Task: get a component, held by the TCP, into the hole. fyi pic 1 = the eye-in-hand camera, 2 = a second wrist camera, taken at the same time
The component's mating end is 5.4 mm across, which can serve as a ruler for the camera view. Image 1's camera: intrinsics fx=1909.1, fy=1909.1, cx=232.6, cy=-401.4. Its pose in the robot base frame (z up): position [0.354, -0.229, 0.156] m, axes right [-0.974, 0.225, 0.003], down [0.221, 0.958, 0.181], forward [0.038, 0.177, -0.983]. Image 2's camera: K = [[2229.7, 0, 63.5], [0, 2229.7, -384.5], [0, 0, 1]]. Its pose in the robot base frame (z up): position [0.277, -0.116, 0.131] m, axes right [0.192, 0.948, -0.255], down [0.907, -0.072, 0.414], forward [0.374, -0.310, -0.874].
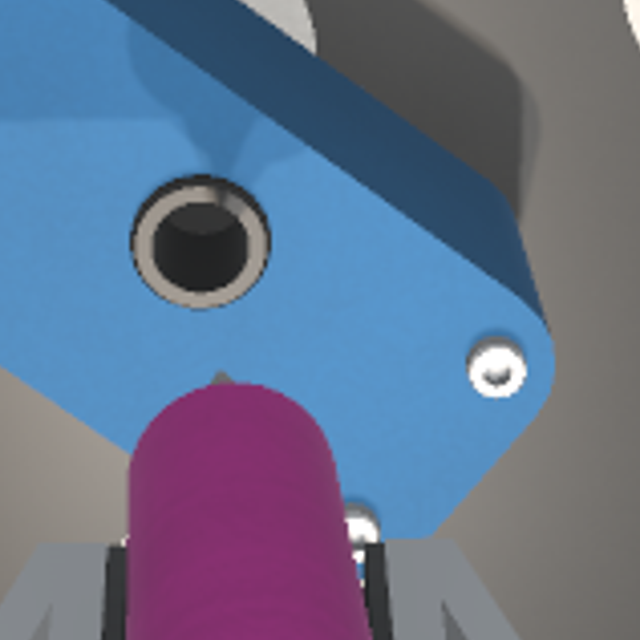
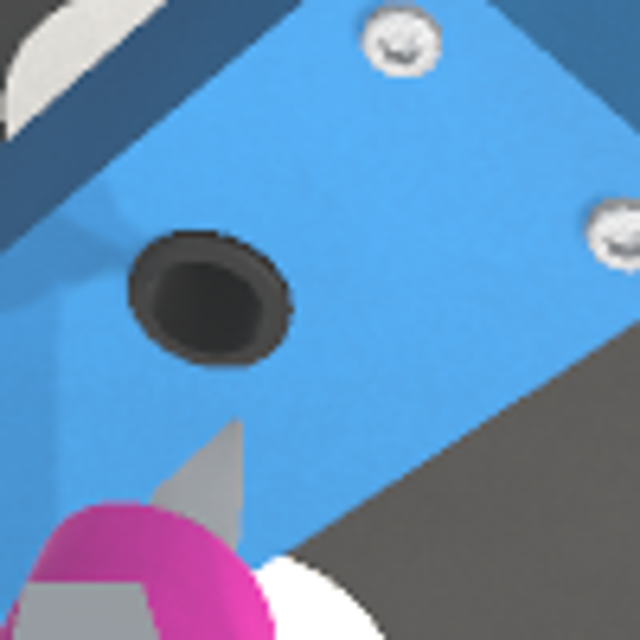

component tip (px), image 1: (220, 376)
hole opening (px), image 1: (200, 247)
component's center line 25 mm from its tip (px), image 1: (241, 575)
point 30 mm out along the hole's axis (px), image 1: (193, 497)
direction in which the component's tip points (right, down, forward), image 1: [-0.05, -0.06, 1.00]
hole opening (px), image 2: (206, 308)
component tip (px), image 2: (237, 424)
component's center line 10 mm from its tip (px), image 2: (184, 541)
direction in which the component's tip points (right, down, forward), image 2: [0.36, -0.35, 0.86]
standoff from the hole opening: 10.8 mm
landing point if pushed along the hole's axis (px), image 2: (268, 301)
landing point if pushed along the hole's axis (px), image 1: (221, 295)
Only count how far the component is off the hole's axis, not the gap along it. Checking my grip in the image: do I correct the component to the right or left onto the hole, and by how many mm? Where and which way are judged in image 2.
Left, 3.7 mm
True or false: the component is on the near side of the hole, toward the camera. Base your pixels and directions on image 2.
True
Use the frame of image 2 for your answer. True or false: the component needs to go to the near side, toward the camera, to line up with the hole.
False
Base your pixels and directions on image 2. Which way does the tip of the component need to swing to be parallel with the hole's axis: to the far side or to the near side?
near side
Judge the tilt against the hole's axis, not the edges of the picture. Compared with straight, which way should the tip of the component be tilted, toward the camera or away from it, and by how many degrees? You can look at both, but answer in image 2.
Toward the camera, 2°
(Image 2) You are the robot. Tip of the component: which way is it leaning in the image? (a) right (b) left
a
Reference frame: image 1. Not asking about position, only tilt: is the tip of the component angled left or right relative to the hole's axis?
left
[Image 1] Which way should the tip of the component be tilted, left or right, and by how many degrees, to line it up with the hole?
Right, 3 degrees
